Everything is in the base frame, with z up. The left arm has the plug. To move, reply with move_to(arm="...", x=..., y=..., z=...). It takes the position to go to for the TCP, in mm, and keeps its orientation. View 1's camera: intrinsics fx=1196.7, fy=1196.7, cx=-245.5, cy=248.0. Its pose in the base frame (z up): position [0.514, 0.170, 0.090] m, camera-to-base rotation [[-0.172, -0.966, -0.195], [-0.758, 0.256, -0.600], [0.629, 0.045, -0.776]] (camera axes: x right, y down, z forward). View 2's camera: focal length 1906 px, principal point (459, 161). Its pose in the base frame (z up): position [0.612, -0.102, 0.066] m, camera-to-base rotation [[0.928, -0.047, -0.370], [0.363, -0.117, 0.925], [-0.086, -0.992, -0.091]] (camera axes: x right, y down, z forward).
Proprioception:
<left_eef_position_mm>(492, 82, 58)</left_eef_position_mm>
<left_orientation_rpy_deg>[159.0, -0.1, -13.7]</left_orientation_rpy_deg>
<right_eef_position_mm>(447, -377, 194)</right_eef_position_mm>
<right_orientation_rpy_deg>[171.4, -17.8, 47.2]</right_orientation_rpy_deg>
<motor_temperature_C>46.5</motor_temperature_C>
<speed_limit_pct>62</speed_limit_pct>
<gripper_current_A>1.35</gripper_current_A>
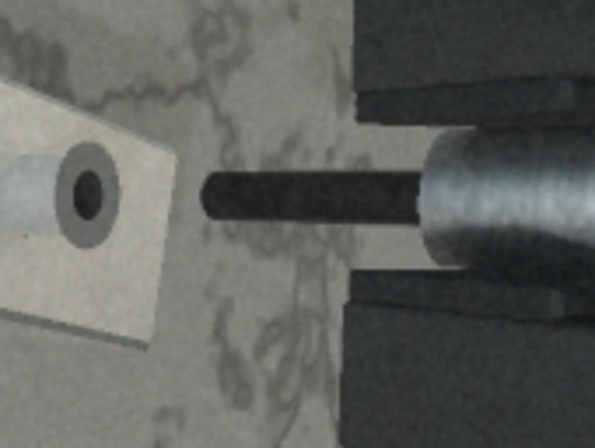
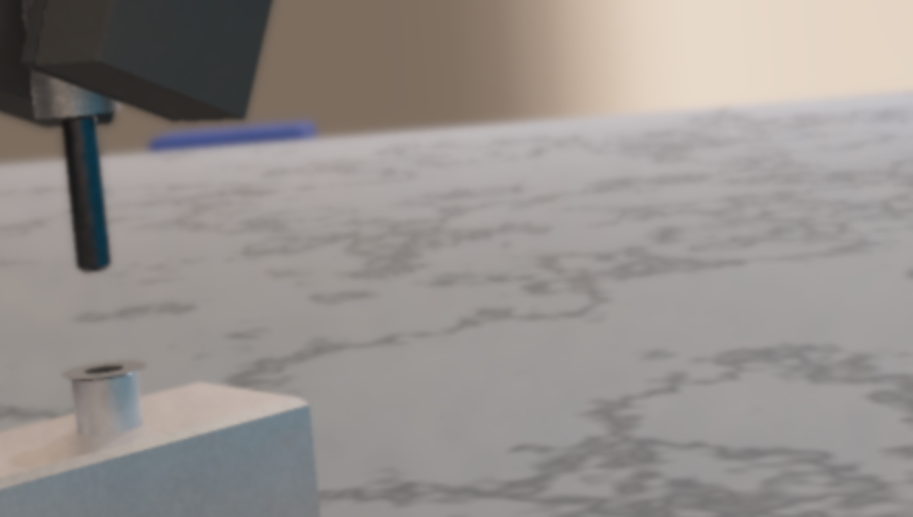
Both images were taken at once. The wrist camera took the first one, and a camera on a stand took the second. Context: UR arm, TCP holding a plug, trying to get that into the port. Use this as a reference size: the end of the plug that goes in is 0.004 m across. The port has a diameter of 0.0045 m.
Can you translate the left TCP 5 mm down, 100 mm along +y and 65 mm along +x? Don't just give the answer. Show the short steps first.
Now at (492, 82, 58)
Move by (65, 100, -5)
x: 492 + 65 = 557
y: 82 + 100 = 182
z: 58 - 5 = 53
Answer: move_to(arm="left", x=557, y=182, z=53)
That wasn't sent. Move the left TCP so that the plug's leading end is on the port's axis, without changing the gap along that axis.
move_to(arm="left", x=492, y=82, z=58)
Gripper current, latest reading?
1.35 A
